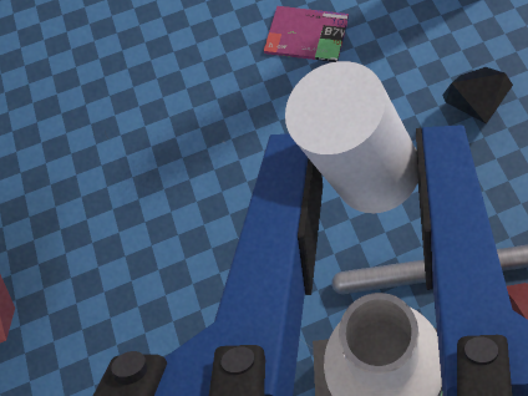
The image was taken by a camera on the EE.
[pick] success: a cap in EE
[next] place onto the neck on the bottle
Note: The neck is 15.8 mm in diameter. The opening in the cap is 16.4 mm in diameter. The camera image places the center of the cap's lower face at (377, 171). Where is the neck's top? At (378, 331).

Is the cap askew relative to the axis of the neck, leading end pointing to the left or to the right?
Right

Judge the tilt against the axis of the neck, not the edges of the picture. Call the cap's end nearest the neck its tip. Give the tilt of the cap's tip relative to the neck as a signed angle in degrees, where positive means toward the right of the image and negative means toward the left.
+12°

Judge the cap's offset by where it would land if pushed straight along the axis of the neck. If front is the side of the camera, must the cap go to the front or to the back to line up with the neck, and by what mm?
To the front, 33.4 mm.

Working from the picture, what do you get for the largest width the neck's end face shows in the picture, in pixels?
81 px

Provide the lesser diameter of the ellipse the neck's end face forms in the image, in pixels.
80 px

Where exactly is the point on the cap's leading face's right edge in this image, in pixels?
(420, 161)

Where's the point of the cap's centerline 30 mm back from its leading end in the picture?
(335, 108)

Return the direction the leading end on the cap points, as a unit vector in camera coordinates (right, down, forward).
[0.26, 0.47, 0.84]

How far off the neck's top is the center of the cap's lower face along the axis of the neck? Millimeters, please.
Unclear from nearly end-on: about 0 to 11 mm. A look from the side would settle it.

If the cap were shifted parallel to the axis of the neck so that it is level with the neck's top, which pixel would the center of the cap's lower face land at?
(378, 175)

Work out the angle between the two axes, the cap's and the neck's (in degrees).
12°
